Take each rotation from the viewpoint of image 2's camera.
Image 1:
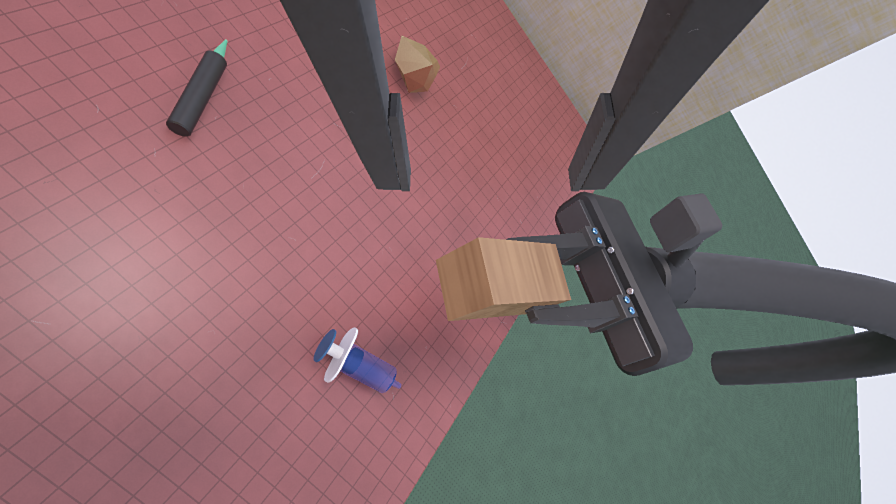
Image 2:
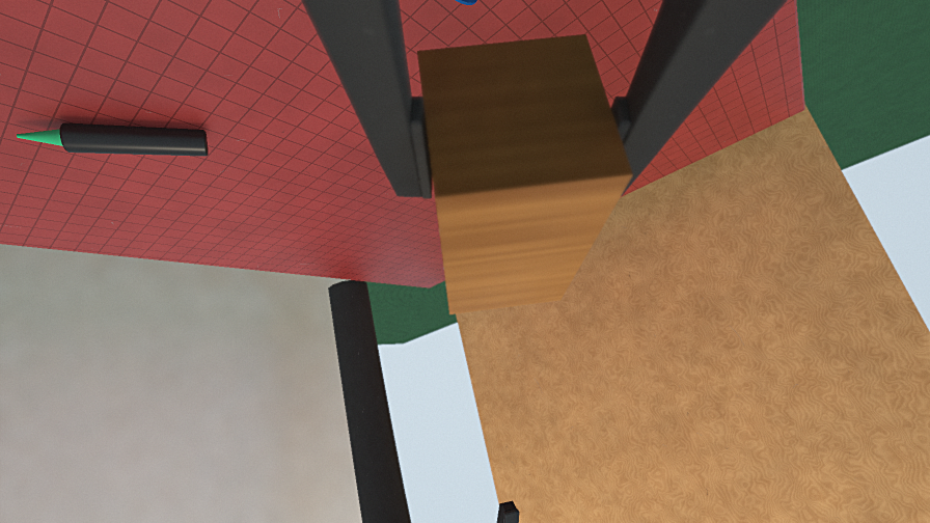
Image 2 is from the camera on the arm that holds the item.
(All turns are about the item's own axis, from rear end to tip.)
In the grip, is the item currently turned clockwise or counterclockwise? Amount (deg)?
8° counterclockwise
